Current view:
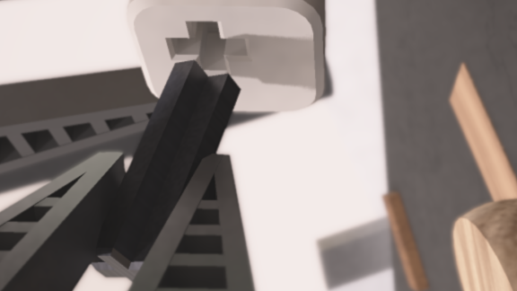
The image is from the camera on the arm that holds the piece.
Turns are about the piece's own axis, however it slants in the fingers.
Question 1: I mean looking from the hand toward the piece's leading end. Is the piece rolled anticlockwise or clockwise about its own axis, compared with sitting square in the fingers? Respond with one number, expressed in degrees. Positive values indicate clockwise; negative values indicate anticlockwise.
-26
